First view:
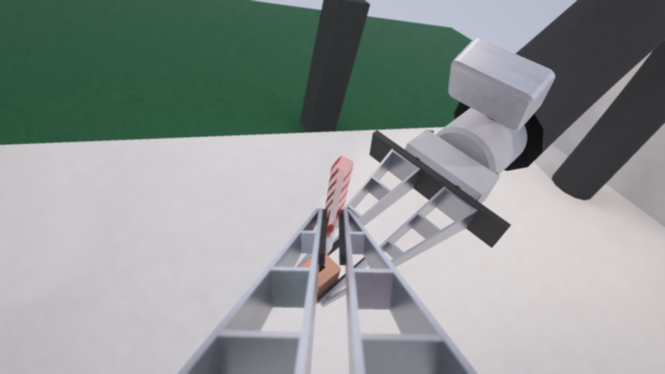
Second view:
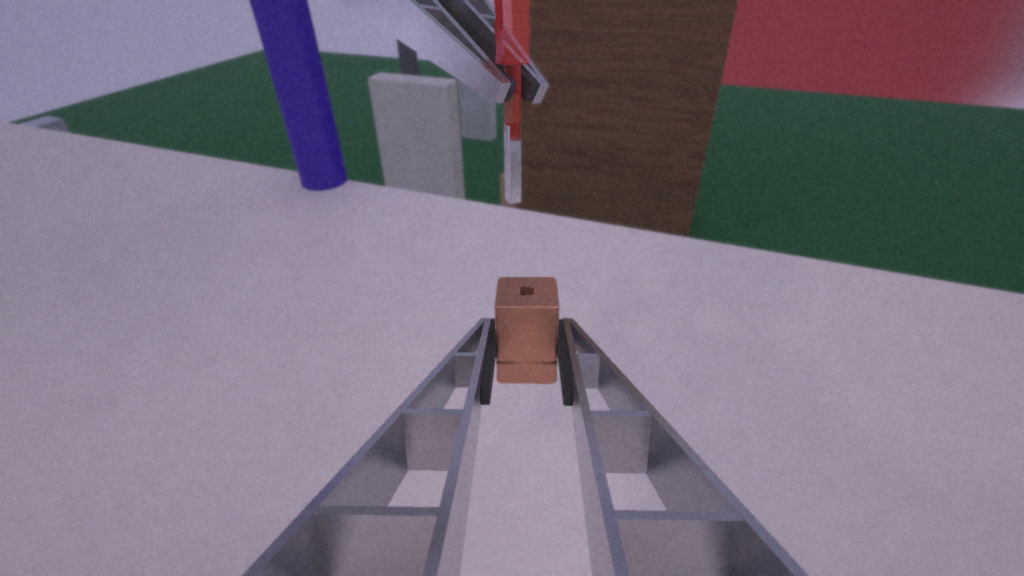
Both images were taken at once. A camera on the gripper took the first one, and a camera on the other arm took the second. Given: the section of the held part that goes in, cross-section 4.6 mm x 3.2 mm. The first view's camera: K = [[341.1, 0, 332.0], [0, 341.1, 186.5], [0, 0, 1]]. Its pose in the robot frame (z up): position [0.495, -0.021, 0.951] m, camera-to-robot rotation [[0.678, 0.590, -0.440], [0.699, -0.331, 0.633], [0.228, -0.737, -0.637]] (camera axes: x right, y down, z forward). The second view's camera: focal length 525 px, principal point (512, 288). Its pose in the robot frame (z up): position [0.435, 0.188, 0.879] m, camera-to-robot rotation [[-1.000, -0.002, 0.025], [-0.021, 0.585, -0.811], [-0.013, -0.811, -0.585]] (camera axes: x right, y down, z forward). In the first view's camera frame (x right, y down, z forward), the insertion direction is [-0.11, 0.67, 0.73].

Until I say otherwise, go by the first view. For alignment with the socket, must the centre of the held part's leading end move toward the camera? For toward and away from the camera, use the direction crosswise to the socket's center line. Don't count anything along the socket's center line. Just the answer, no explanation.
no
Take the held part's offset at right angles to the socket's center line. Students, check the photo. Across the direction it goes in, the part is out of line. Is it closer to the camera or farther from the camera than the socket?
Closer
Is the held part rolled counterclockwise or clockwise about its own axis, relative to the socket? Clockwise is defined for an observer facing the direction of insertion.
counterclockwise
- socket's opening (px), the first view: (320, 267)
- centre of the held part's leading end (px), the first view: (327, 249)
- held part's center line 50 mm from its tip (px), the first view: (340, 179)
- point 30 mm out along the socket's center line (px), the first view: (325, 236)
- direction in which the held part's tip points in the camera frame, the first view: [-0.11, 0.67, 0.73]
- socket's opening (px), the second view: (527, 290)
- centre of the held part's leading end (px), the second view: (513, 200)
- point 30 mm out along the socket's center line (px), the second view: (527, 176)
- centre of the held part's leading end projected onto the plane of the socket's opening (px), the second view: (514, 288)
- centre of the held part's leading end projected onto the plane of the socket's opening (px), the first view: (322, 273)
